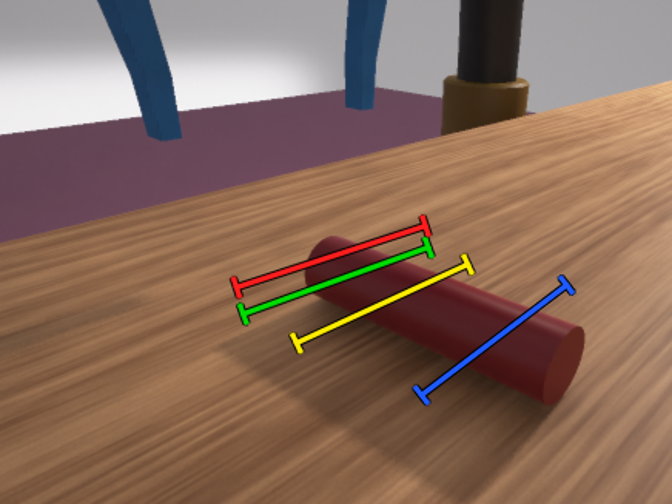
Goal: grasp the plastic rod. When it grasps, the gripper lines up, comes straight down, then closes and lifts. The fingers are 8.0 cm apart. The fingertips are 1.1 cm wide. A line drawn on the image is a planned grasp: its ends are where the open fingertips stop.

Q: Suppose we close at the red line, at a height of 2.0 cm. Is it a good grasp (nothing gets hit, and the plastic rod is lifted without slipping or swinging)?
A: No
